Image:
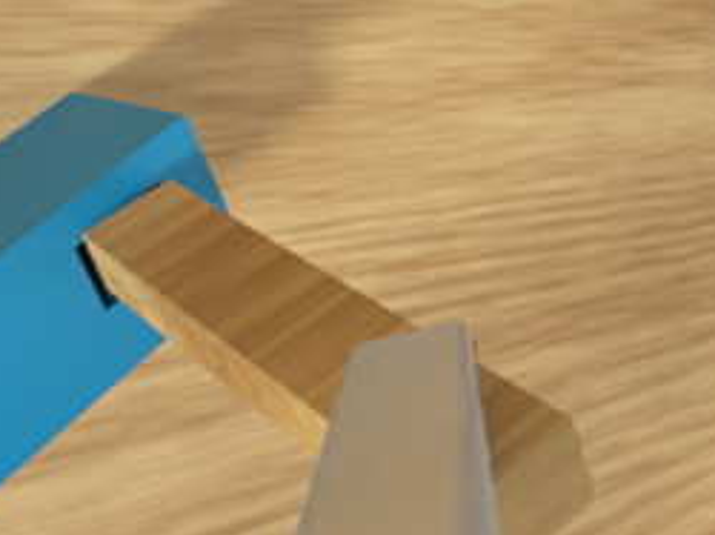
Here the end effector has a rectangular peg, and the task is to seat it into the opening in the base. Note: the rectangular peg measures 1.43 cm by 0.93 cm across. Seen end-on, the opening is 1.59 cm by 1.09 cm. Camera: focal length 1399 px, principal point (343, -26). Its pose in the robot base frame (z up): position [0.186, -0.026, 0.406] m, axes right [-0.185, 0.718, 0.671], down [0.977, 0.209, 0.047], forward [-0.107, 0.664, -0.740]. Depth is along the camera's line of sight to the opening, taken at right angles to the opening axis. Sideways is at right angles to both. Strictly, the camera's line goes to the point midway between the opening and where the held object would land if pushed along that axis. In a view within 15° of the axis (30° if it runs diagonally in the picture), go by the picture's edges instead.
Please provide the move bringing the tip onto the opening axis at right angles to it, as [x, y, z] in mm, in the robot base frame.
[1.9, 0.7, 0.0]
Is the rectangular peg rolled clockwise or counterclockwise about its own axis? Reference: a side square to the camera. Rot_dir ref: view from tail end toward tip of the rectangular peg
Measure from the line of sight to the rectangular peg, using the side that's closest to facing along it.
clockwise
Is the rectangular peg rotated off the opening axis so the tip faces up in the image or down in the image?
up
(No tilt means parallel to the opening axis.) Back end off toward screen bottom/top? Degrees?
Toward screen bottom, 8.3°
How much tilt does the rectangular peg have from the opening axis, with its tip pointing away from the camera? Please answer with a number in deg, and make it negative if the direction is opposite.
6.8
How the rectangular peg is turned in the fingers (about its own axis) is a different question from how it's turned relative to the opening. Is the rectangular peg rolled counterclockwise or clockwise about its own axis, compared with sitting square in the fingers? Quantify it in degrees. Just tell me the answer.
0.0°
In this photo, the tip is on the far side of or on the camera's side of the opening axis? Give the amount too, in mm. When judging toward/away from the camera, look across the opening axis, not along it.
camera's side, 1 mm
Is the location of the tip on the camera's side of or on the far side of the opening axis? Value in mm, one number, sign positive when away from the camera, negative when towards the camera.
-1
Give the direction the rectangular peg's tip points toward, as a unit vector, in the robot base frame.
[-0.12, 0.14, -0.98]
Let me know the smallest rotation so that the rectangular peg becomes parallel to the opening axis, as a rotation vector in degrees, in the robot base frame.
[-8, -7, 0]
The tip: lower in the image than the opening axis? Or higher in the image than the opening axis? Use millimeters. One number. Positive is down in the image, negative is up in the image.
-2
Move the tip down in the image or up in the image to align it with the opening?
down
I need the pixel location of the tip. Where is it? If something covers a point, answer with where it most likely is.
(137, 232)
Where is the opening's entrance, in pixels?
(133, 245)
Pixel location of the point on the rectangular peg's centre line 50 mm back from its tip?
(327, 365)
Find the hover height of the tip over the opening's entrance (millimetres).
1 mm
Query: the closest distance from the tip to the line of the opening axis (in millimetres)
2 mm
